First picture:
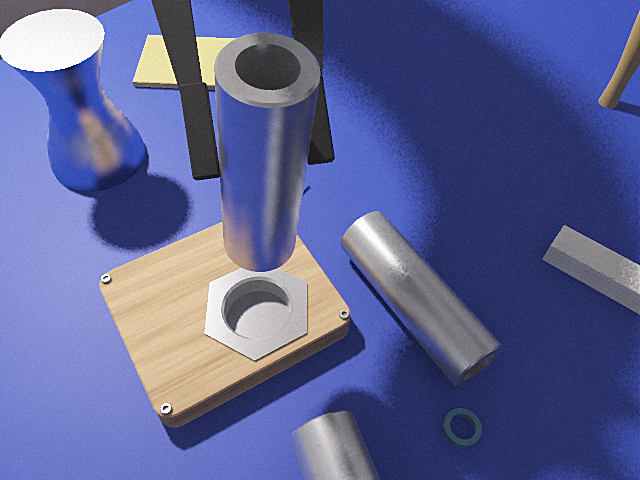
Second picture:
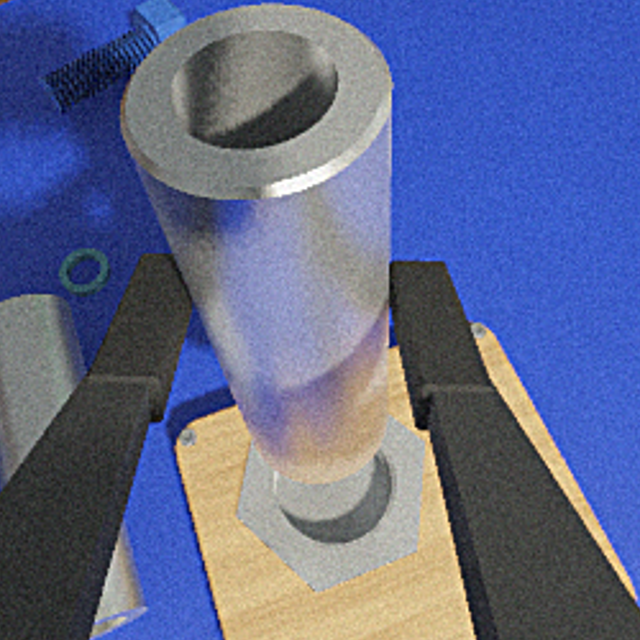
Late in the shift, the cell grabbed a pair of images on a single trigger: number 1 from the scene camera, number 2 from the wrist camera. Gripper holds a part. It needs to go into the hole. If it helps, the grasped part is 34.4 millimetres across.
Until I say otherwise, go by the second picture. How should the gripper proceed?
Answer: Swing the part's top 4° right and 5° down in the image, pivoting on its bottom. Move the part 5 mm right and 2 mm down in the image. Then guide it straight in.
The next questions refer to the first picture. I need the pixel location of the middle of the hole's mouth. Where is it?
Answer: (257, 307)
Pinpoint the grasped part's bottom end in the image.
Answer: (259, 240)
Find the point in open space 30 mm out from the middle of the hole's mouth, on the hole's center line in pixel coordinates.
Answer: (253, 279)
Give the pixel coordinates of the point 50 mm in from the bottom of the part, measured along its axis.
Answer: (262, 177)
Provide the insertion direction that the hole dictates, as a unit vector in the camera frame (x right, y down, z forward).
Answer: [-0.03, 0.58, 0.81]
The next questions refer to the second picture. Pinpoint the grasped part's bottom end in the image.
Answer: (316, 411)
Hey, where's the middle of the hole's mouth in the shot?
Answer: (332, 478)
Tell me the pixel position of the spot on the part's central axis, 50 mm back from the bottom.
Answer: (297, 313)
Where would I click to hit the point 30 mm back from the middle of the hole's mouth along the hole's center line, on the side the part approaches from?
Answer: (334, 457)
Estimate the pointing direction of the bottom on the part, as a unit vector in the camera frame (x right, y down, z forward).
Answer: [0.11, 0.61, 0.79]
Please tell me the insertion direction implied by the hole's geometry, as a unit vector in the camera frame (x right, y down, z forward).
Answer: [0.04, 0.54, 0.84]
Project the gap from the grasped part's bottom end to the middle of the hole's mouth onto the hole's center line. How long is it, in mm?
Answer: 68 mm
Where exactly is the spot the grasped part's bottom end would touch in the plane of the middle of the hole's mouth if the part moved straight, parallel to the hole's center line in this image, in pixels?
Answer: (317, 471)
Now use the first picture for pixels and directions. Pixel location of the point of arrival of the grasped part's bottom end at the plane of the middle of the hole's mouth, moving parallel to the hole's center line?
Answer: (266, 309)
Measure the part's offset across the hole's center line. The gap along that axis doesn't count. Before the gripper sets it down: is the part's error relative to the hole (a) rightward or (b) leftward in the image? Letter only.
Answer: a
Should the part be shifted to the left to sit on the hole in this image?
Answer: Yes
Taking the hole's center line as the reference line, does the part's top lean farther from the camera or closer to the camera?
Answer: closer
